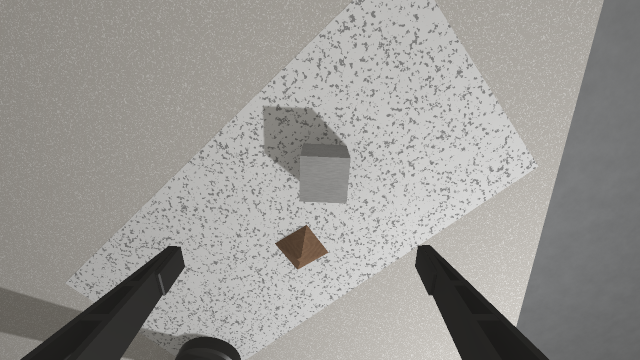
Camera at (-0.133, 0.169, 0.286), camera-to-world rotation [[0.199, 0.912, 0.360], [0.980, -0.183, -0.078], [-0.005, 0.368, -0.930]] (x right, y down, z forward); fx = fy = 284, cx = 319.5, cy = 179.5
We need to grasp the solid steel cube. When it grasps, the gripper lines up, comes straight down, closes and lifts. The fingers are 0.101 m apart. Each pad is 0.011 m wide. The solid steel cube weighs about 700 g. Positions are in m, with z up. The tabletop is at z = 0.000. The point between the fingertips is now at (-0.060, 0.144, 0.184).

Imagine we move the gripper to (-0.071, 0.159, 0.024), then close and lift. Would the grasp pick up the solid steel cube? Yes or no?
No

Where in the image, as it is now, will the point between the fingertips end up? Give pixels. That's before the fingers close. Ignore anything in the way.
(324, 139)
